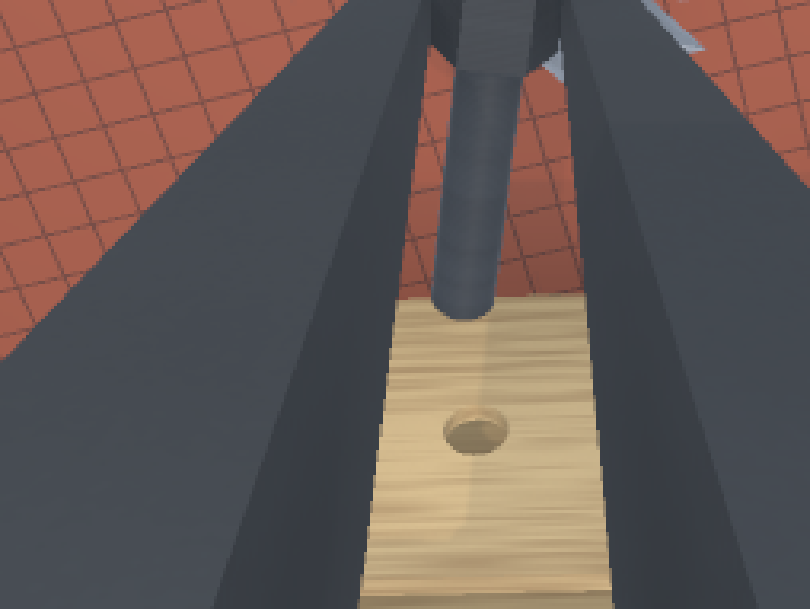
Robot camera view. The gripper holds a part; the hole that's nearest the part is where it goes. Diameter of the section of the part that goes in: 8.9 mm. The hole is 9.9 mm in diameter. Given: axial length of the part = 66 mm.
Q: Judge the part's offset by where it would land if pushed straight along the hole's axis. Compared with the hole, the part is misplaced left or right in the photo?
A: Left
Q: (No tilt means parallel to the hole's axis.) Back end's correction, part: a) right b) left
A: b
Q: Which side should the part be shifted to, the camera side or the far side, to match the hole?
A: The far side, 7.3 mm.
